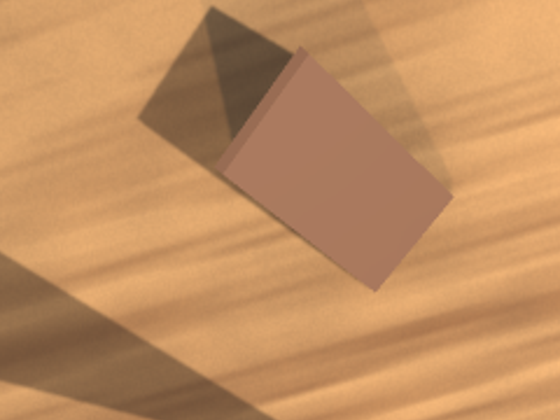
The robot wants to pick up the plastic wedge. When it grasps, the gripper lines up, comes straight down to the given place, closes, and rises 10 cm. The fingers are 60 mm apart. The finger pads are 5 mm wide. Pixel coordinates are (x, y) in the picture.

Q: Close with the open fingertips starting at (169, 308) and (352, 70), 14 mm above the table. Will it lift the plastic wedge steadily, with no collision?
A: Yes.
